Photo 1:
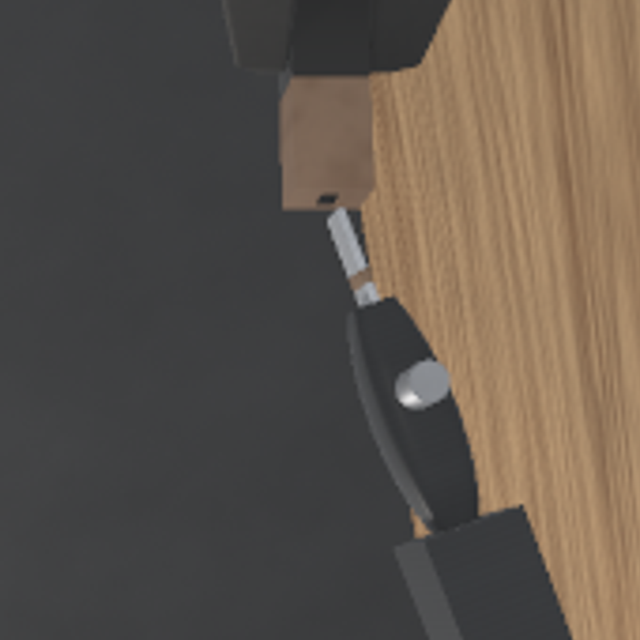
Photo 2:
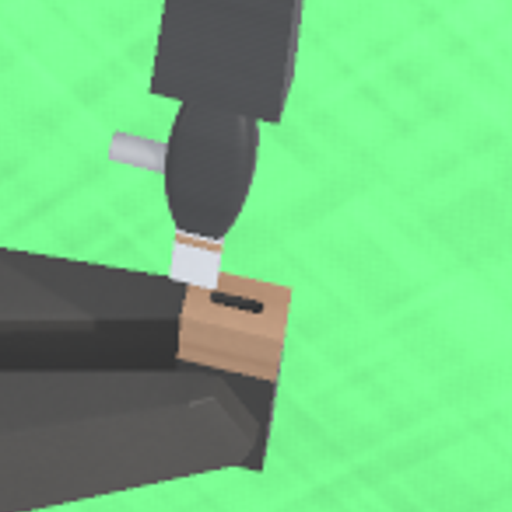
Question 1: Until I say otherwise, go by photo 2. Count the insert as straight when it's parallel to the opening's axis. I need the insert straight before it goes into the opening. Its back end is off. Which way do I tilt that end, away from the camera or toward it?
Toward the camera.
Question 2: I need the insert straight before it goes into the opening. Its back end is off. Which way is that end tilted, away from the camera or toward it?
Away from the camera.
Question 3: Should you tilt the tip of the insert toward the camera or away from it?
away
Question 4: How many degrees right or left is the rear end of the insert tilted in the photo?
2° right.
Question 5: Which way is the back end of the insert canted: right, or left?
It's canted right.
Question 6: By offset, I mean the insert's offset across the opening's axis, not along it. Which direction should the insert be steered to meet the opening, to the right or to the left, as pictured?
It should be steered to the right.
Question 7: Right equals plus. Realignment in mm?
3.7 mm
